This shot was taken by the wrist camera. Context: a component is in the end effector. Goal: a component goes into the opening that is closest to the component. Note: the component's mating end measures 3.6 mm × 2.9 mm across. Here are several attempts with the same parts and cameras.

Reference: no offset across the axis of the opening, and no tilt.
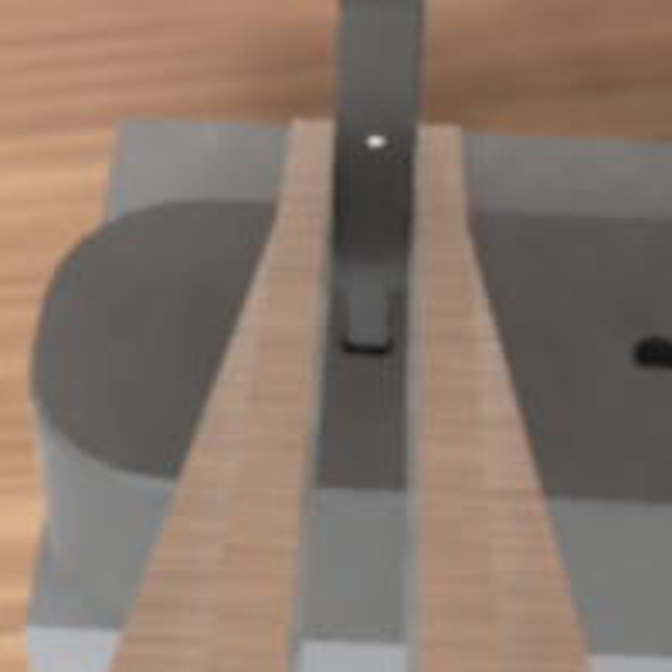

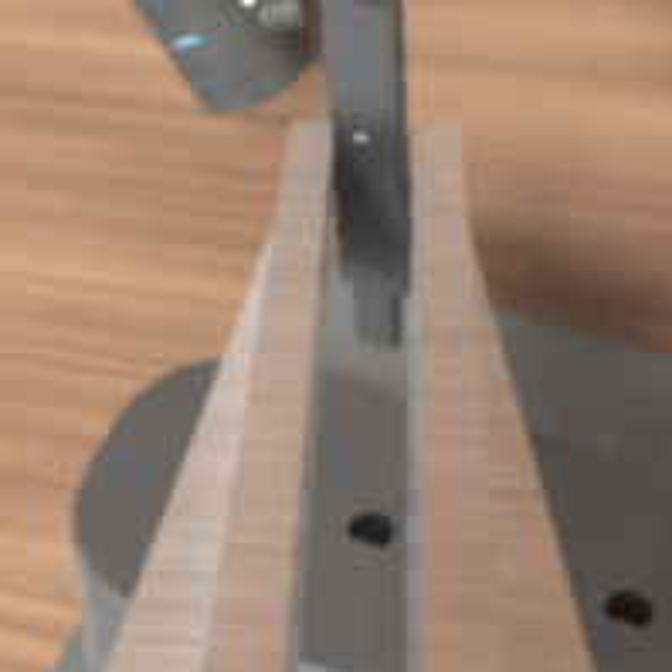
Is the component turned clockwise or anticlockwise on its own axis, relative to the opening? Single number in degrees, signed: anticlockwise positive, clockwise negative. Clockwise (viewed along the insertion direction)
-3.5
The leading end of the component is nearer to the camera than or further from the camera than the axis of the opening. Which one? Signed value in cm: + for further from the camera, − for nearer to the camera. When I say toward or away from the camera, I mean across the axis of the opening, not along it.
-0.02
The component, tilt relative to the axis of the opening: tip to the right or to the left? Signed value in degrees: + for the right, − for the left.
4.2
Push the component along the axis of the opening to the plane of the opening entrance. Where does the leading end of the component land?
(370, 533)
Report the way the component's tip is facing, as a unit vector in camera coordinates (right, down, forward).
[0.06, 0.75, 0.66]
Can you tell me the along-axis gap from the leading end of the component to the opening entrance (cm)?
2.50 cm

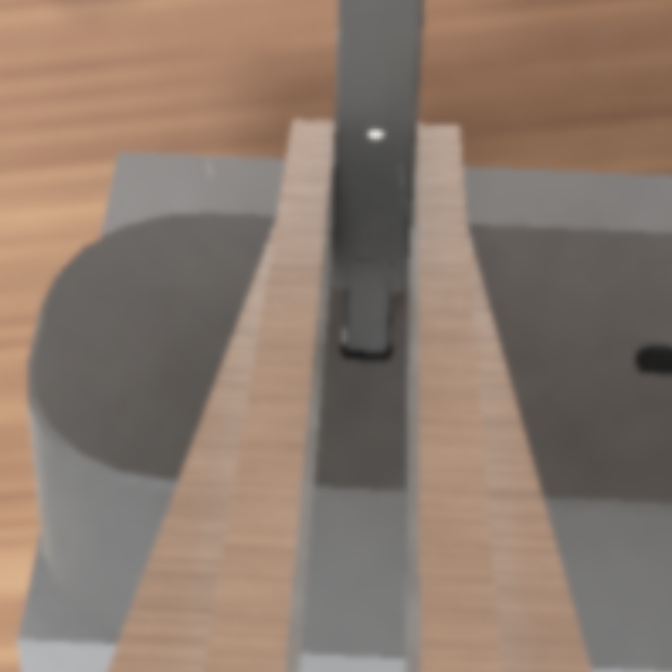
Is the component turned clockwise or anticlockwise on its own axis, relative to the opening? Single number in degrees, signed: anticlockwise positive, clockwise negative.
0.0
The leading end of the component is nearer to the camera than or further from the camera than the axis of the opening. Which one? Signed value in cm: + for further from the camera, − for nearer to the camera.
0.01
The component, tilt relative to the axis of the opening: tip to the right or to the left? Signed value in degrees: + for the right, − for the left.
0.0
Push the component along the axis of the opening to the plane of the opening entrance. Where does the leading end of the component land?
(366, 348)
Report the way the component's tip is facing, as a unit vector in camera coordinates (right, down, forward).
[-0.02, 0.78, 0.63]
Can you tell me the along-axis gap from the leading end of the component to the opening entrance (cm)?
0.08 cm

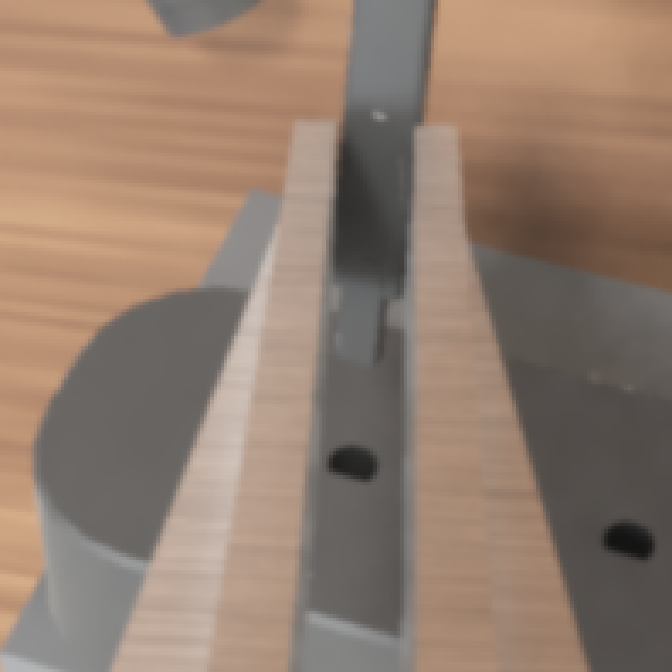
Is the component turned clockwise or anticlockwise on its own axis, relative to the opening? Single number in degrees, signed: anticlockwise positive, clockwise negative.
0.0
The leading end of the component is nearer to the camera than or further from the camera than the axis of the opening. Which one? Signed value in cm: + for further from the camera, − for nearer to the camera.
-0.01
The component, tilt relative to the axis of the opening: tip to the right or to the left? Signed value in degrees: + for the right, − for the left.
-3.1
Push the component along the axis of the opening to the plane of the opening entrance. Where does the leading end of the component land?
(354, 465)
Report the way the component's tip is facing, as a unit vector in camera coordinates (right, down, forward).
[-0.08, 0.87, 0.49]
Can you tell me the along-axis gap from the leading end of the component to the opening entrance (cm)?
1.34 cm

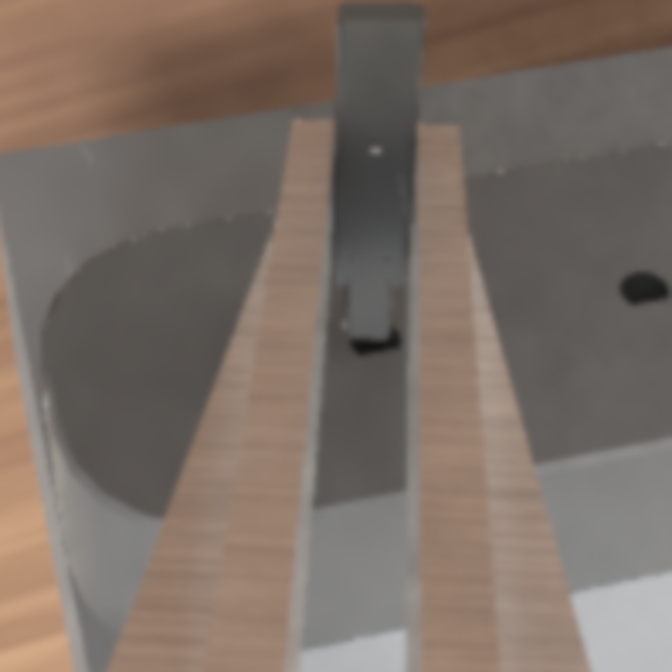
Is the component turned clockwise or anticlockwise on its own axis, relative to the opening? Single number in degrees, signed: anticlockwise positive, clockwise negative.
-15.2
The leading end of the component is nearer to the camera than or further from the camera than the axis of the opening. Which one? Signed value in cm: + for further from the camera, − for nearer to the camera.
-0.07
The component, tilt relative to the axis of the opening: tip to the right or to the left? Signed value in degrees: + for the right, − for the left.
0.7
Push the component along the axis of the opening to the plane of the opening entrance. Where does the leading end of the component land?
(365, 345)
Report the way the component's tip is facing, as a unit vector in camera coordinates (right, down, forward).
[-0.01, 0.70, 0.72]
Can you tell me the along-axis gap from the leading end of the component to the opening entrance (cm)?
0.21 cm

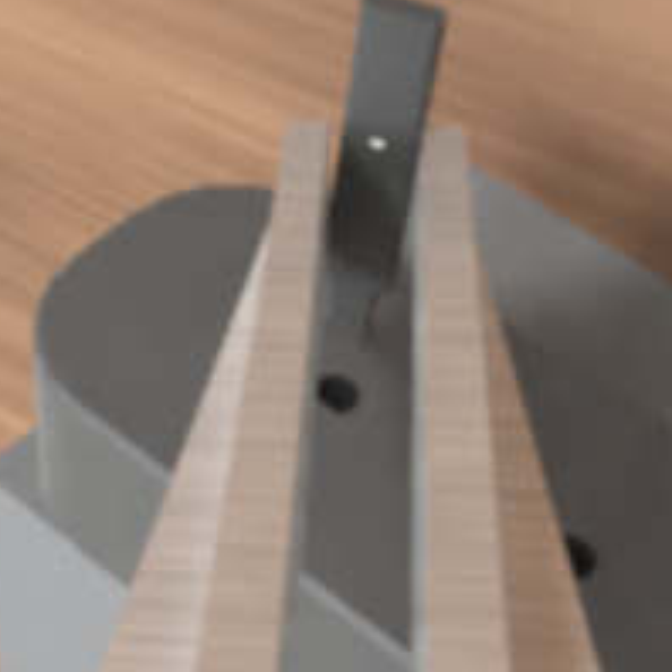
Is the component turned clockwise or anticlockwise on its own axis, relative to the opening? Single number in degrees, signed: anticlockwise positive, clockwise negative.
21.9
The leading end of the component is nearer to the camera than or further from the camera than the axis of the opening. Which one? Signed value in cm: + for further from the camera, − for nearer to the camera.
0.22
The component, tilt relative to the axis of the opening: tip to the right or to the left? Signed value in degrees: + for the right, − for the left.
-2.9
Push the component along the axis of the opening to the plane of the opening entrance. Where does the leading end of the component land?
(343, 374)
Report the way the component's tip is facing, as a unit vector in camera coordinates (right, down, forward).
[-0.11, 0.71, 0.69]
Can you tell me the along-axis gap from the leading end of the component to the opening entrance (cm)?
0.52 cm

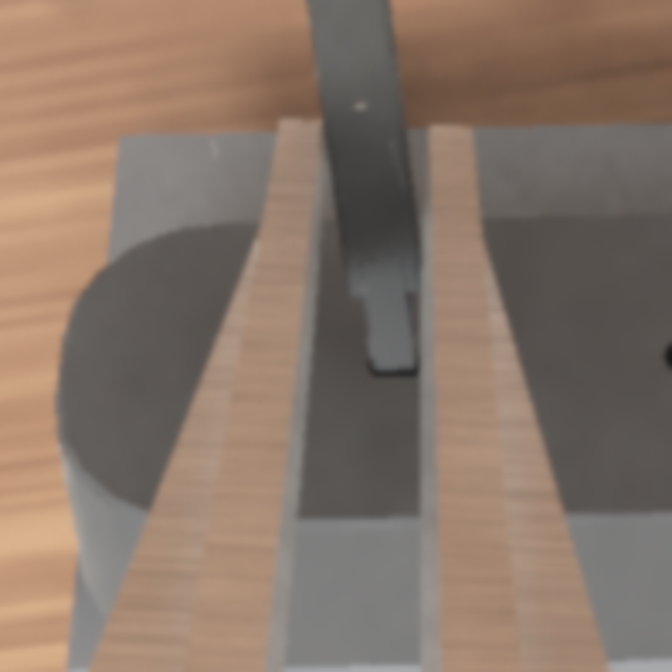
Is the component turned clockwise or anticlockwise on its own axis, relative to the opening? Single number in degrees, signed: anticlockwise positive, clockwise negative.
-3.1
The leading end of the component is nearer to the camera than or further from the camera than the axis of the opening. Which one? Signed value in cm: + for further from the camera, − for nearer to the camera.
-0.20
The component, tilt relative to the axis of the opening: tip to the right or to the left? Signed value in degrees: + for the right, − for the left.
6.8
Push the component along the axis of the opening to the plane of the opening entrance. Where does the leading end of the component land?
(395, 384)
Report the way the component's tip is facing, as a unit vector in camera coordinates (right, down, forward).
[0.13, 0.92, 0.37]
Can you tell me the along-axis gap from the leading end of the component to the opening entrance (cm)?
0.25 cm

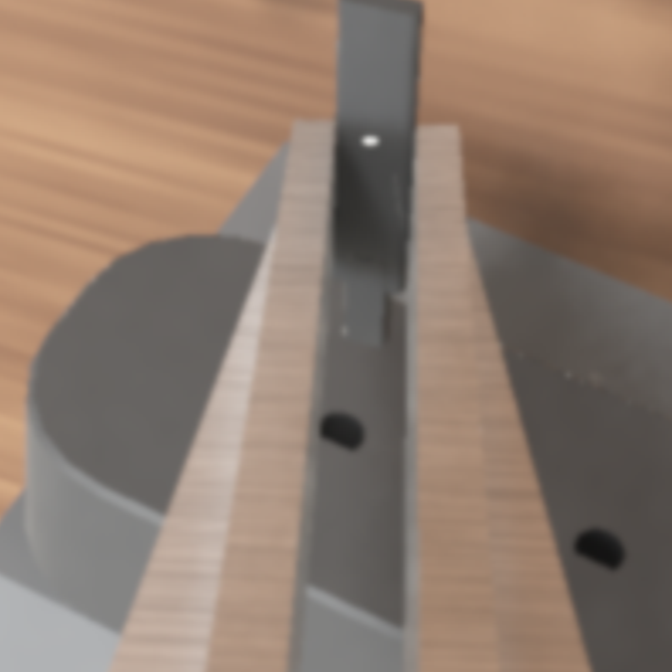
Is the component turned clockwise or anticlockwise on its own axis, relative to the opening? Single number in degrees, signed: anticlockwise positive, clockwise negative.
6.8
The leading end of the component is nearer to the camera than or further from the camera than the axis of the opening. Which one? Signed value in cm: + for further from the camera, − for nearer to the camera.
0.09
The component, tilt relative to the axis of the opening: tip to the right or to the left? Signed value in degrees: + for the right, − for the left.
5.5
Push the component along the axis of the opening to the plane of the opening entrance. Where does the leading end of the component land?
(349, 425)
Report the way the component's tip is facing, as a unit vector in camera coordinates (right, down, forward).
[-0.01, 0.74, 0.68]
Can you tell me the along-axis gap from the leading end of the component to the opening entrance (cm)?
1.15 cm
